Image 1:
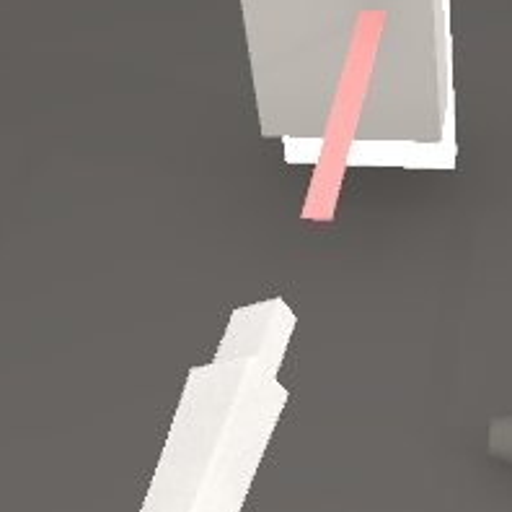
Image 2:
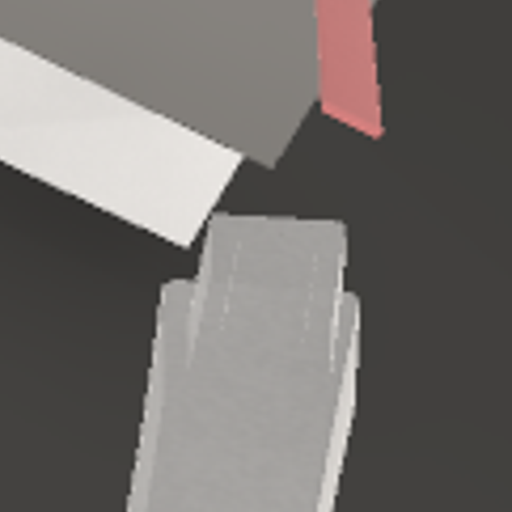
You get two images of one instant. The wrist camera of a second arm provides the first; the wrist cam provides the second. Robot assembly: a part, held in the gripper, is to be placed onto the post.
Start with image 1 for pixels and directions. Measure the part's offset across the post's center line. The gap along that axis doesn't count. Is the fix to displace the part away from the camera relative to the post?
No
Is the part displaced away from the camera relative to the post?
Yes
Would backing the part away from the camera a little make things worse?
Yes
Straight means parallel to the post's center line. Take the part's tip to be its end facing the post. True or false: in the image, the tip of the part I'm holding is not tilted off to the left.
True
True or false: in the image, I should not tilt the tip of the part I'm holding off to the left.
False
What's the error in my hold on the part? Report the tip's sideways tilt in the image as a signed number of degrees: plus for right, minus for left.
3.8°
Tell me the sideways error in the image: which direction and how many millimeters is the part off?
Left, 3.8 mm
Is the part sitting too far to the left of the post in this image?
Yes
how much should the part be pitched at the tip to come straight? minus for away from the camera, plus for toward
-4.0°
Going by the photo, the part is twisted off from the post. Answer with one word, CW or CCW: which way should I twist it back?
CW
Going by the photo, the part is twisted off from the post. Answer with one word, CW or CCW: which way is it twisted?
CCW
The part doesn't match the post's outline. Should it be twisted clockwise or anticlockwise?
clockwise
